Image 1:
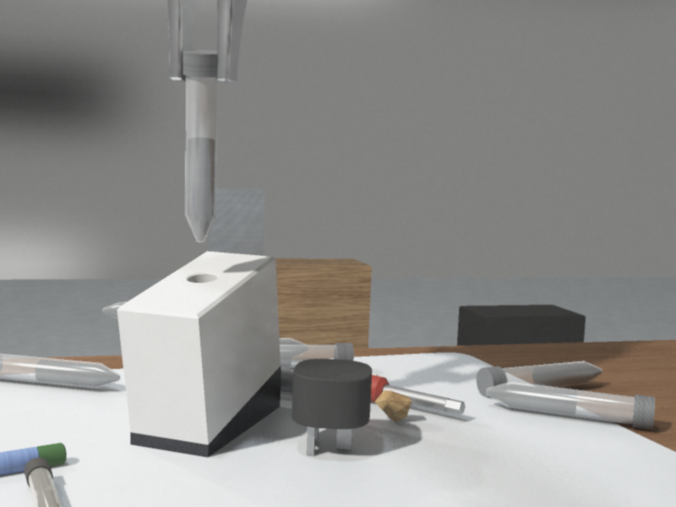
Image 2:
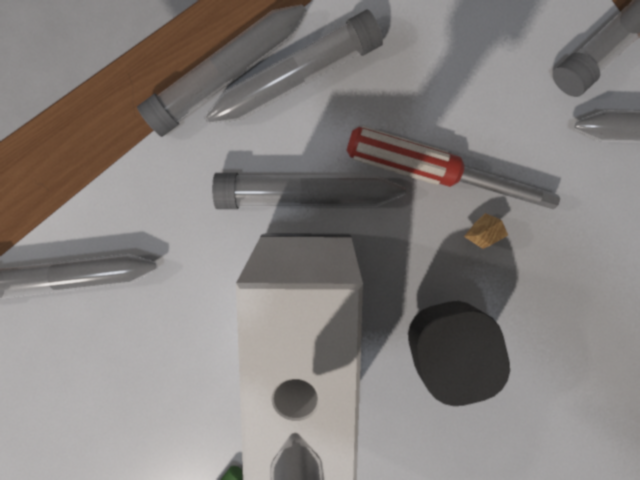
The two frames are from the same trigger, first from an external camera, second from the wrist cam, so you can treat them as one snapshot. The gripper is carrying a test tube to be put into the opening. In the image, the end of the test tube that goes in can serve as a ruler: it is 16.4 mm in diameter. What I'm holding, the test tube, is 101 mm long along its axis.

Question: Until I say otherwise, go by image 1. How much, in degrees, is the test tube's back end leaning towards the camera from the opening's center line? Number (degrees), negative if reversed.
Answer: 2

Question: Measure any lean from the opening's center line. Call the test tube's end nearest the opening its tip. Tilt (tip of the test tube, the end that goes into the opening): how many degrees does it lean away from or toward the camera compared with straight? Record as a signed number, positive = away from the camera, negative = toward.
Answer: 2°

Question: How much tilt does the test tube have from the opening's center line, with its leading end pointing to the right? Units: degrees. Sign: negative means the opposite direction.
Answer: -5
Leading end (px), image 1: (200, 241)
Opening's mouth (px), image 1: (202, 277)
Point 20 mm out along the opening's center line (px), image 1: (199, 242)
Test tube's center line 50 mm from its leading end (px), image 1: (201, 151)
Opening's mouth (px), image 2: (295, 399)
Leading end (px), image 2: (294, 437)
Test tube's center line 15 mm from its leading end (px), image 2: (296, 469)
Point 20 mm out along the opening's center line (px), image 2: (292, 433)
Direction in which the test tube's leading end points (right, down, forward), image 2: [-0.09, -0.24, 0.97]
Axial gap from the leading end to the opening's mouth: 21 mm
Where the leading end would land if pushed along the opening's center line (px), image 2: (297, 401)
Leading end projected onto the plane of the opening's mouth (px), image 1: (203, 278)
